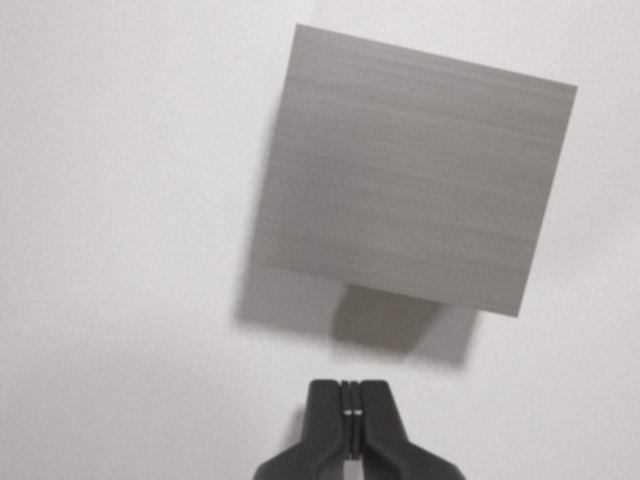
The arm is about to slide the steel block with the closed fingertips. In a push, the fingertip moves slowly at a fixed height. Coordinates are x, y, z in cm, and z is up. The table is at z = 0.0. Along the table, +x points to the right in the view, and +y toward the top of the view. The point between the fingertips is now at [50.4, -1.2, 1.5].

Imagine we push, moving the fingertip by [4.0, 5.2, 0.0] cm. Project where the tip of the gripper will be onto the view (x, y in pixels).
[505, 207]

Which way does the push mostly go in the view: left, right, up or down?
up

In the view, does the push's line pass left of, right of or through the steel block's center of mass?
Right of it

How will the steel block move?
It slides, and turns counterclockwise by about 35° (seen from above).

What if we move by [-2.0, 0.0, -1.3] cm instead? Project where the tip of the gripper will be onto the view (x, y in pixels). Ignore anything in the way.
[275, 384]
